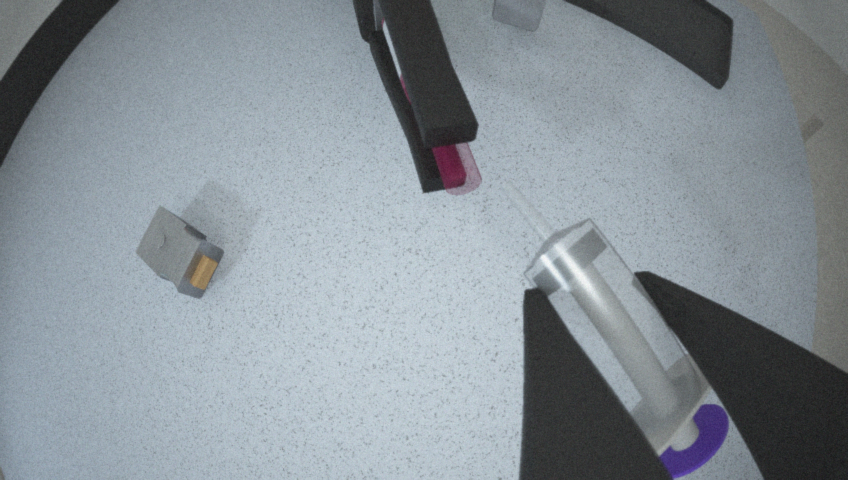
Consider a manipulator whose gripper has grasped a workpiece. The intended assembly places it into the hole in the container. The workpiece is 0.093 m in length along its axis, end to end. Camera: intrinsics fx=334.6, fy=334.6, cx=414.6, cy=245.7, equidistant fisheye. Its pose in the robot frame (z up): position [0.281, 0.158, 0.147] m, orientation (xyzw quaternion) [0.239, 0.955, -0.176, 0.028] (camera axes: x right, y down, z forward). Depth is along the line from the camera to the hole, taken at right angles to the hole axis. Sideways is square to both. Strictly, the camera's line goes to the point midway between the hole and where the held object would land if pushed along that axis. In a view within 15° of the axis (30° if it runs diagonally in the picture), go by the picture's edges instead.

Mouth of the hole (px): (464, 185)
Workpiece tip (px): (505, 184)
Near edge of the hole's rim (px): (462, 182)
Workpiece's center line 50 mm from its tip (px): (619, 331)
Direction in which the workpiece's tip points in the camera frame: [-0.56, -0.77, 0.30]
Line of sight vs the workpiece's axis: 74.1°
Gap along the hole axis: 7.7 mm
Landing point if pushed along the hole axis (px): (495, 162)

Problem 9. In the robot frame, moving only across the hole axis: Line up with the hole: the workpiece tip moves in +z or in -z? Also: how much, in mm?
-z, 8.7 mm

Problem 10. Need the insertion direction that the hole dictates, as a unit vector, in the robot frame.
[-0.23, -0.97, -0.02]

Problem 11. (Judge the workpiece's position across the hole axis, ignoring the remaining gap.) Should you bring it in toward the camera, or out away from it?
Out away from it

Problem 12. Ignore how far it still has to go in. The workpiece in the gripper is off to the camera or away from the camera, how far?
To the camera, 6.4 mm.

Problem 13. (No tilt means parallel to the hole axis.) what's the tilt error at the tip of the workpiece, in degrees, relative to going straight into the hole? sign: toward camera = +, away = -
+8.8°

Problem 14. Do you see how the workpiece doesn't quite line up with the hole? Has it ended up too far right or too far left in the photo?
It's ended up too far right.

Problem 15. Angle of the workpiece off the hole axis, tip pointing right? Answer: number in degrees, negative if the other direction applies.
-19.2

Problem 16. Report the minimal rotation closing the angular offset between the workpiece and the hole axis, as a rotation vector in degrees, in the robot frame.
[4, 0, -21]
